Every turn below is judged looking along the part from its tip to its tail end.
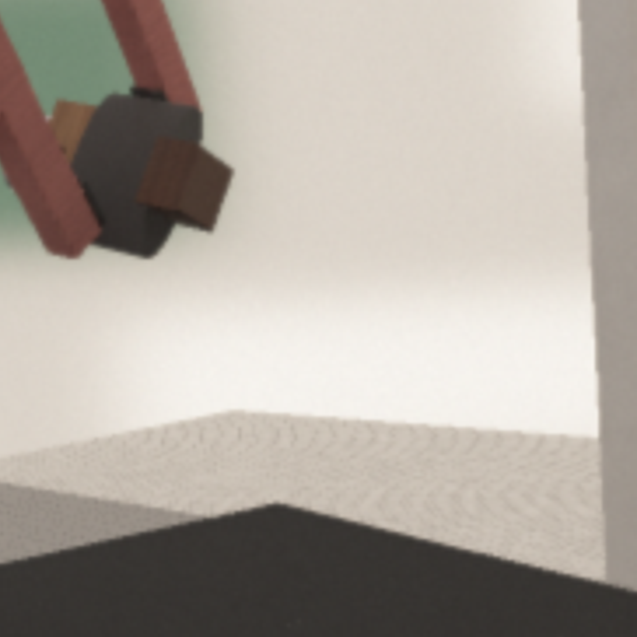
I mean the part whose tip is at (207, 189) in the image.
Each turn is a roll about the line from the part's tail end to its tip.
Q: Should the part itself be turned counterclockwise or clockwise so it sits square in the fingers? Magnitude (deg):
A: Clockwise, 28°
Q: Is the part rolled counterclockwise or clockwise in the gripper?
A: Counterclockwise
